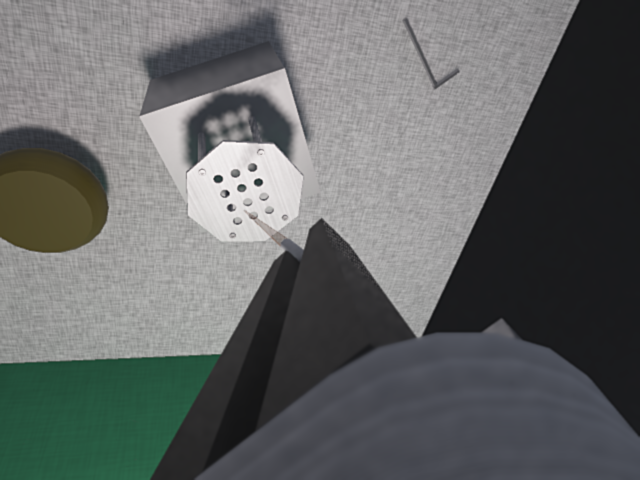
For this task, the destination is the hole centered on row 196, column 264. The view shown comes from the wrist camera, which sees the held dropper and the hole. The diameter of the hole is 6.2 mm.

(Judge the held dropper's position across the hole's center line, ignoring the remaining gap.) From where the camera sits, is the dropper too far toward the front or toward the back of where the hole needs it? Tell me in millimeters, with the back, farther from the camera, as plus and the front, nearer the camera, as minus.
-14.2 mm
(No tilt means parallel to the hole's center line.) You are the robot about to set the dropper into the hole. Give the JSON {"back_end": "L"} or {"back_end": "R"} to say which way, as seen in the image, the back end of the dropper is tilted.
{"back_end": "R"}
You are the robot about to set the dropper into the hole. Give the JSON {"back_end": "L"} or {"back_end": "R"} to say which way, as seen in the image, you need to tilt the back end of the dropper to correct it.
{"back_end": "L"}
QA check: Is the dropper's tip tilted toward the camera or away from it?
The tip is tilted 12° away from the camera.
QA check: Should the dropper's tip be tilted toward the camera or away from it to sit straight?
The tip should be tilted 12° toward the camera.
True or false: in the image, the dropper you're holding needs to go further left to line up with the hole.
False
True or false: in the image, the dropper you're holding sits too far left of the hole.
True
